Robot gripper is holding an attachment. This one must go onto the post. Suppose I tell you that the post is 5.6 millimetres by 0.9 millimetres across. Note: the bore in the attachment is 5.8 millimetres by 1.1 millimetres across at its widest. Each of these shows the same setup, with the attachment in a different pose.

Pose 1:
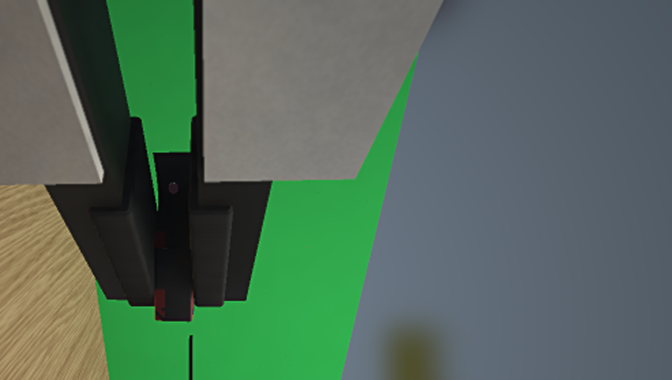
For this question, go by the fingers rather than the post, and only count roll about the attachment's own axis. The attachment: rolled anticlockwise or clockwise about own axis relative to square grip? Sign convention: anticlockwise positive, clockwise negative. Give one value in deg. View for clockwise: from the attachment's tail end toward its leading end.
0
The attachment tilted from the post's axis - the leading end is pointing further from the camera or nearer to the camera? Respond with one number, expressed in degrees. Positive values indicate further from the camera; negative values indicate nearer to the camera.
0

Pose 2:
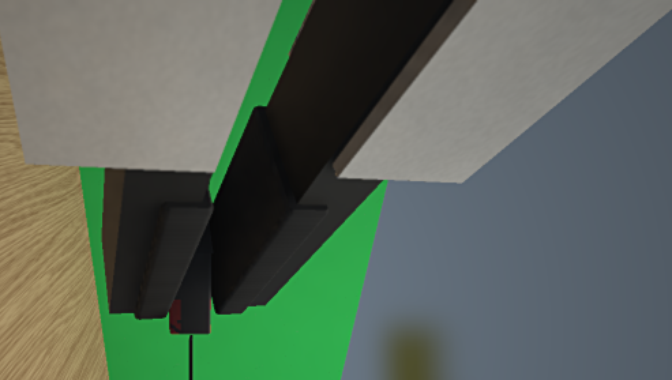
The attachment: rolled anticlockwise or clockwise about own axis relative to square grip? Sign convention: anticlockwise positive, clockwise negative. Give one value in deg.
-16
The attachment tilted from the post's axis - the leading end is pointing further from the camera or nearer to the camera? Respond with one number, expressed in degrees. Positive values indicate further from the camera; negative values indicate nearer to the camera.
+1

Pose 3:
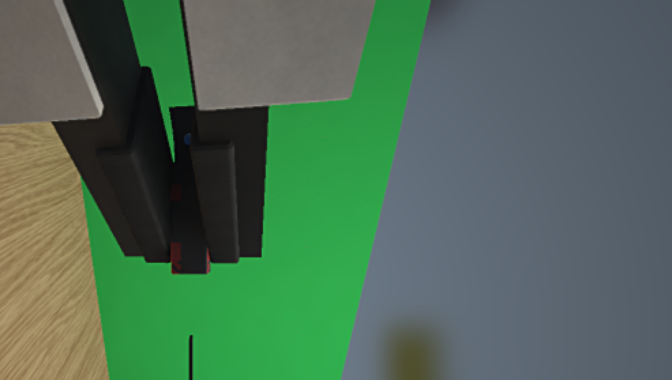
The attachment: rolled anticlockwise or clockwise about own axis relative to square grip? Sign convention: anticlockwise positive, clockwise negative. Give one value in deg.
+4
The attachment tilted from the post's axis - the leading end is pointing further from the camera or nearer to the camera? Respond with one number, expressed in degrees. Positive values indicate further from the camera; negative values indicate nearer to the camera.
-2

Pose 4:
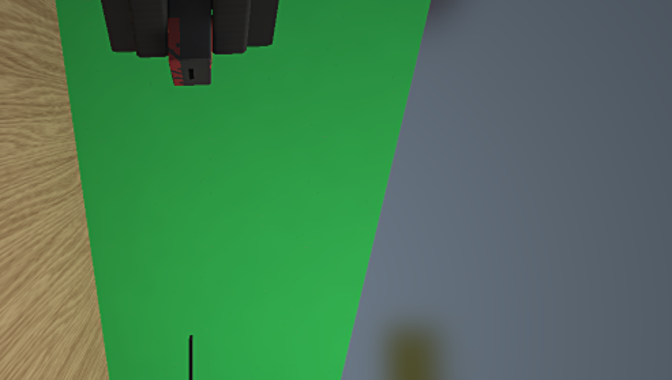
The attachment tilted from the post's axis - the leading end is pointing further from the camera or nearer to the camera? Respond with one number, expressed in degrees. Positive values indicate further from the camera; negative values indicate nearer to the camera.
0

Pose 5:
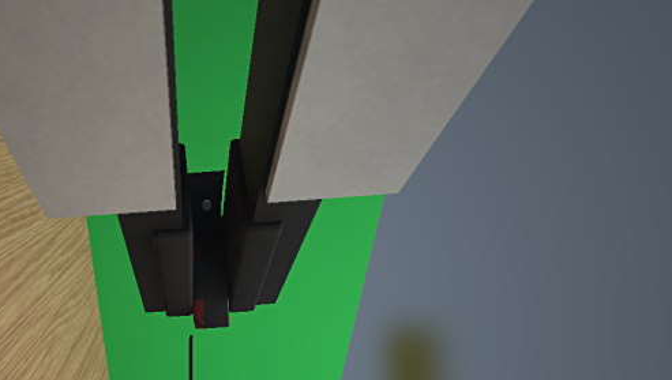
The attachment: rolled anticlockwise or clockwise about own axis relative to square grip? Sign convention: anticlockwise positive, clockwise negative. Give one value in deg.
0
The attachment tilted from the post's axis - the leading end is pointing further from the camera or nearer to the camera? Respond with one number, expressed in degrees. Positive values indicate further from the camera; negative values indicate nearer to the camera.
0

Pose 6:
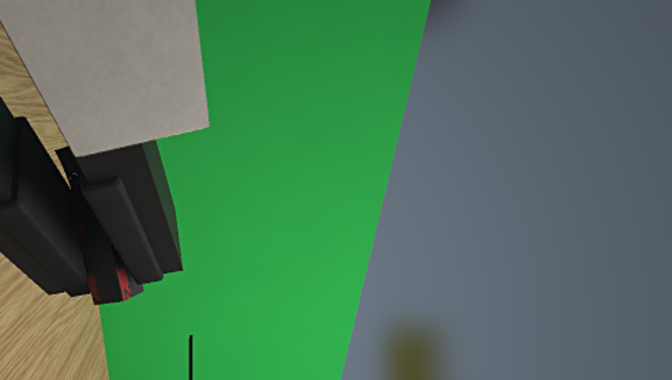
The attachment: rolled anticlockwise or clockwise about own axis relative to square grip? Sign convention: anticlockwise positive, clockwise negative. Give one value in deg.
-14

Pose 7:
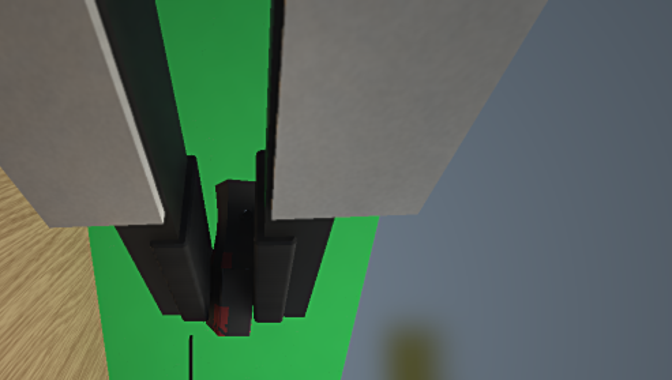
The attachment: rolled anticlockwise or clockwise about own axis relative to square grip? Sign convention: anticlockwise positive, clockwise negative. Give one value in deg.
+20

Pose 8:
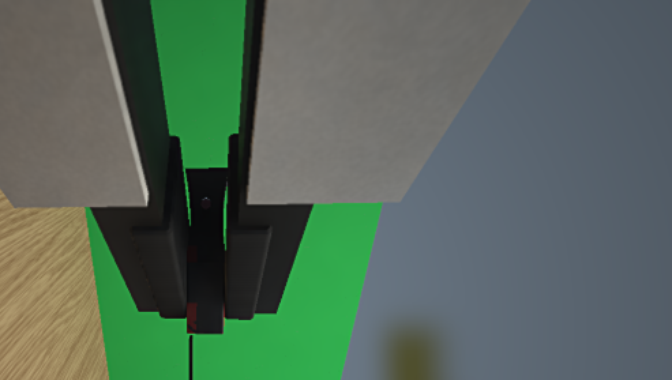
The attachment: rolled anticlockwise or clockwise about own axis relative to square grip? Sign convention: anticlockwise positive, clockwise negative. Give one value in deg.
0
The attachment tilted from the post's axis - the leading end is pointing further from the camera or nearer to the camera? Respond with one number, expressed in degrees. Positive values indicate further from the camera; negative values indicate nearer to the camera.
0
